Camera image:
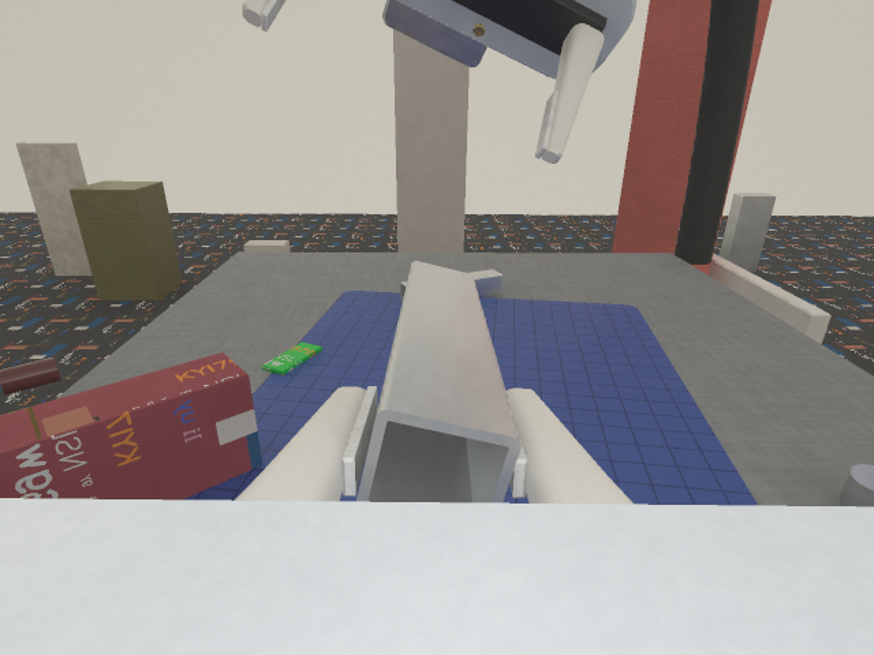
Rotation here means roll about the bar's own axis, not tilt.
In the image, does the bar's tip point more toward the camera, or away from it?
Away

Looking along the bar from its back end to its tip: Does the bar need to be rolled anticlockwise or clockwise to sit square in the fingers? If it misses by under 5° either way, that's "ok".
Anticlockwise

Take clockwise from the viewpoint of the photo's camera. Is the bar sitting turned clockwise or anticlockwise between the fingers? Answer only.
Clockwise

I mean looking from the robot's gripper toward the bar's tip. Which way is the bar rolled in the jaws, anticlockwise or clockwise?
Clockwise

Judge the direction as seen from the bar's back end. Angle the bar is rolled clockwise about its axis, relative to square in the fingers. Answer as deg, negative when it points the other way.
13.2
